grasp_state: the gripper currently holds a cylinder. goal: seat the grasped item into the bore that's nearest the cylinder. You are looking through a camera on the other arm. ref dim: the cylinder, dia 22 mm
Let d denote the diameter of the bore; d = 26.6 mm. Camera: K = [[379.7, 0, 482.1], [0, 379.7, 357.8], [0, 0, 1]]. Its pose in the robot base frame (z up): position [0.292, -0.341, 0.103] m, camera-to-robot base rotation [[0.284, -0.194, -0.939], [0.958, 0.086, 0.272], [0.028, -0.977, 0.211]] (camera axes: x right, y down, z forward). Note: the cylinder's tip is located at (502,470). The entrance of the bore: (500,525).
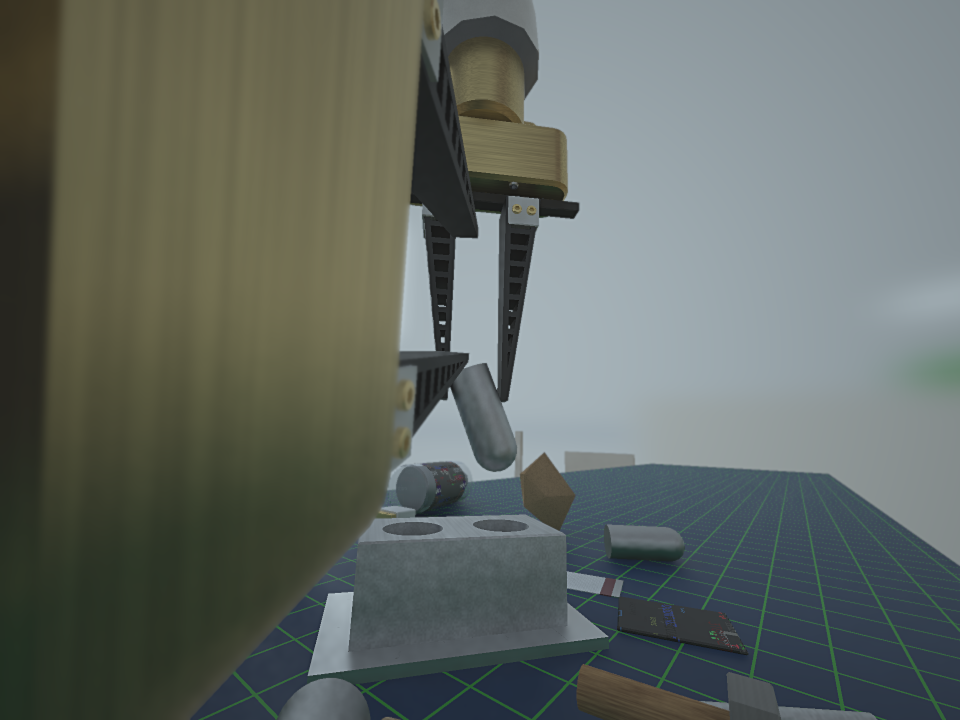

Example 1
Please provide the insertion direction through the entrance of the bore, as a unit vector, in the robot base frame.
[0.00, 0.00, -1.00]
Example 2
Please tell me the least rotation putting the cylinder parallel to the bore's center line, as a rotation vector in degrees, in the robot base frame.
[-21, 4, 0]
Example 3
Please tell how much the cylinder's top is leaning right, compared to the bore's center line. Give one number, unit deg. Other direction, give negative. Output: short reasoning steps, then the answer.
Tip at (502,470)
50 mm back along its center line: (468,375)
If it were straight, that would be at (504,370)
The difference has a component of 35.4 px left
At about 1.93 px/mm, that's 35.4 / 1.93 = 18.3 mm
Its top leans asin(18.3 / 50) = 21° that way, so its tip points right
Answer: -21
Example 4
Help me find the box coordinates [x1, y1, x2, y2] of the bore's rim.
[473, 519, 529, 531]
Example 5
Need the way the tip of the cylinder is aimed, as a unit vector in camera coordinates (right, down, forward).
[0.34, 0.92, -0.17]
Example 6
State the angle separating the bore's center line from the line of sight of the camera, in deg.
79°
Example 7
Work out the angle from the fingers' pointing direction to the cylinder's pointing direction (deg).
22°
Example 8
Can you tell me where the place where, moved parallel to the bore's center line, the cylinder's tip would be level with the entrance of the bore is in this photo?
(501,524)
